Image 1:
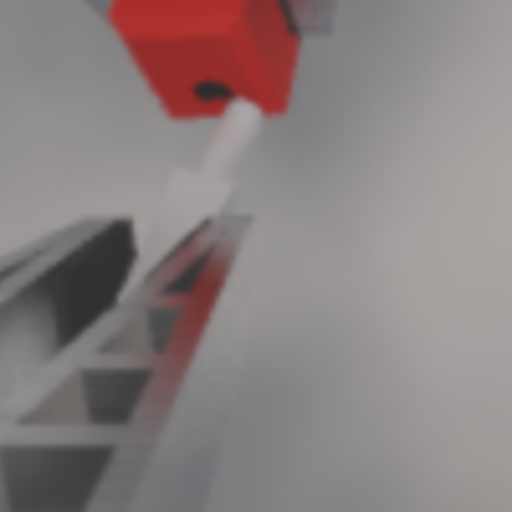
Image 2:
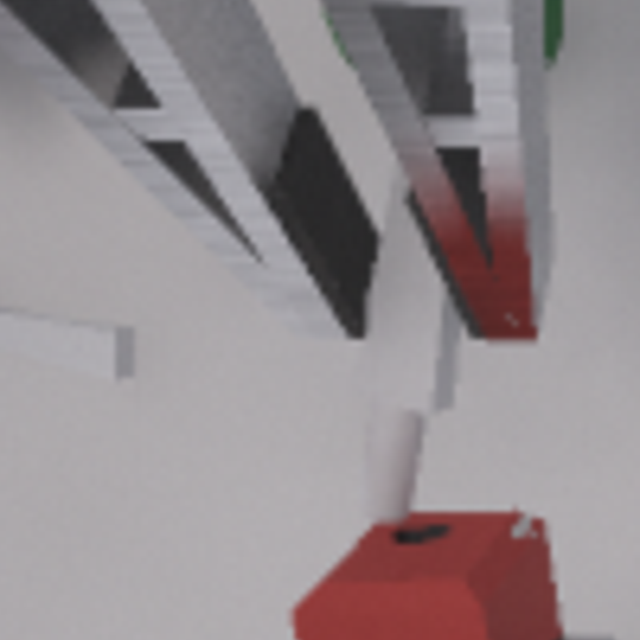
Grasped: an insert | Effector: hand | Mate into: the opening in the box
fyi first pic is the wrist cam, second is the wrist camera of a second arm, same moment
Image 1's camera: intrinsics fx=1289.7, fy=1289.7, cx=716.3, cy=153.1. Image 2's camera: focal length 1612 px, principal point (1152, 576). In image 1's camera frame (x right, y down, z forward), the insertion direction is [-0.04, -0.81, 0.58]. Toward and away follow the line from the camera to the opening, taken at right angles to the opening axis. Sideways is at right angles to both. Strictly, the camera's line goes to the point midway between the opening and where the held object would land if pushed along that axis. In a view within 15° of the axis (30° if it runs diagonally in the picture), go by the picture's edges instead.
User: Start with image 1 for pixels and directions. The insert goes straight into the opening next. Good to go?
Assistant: No. Tilt the insert's tail end 12 degrees right and 12 degrees to the near side, pivoting on its tip. Twist it 7 degrees counterclockwise, as seen from its tail end. Shift the insert 3.9 mm left. Then guide it straight in.
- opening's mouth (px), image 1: (214, 93)
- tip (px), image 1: (248, 108)
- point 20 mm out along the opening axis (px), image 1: (177, 244)
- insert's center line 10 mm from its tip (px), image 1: (210, 183)
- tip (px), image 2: (383, 515)
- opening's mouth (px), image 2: (421, 532)
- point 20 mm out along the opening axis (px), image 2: (375, 291)
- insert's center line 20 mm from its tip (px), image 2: (419, 278)
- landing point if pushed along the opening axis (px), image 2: (385, 525)
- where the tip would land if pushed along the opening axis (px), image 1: (249, 101)
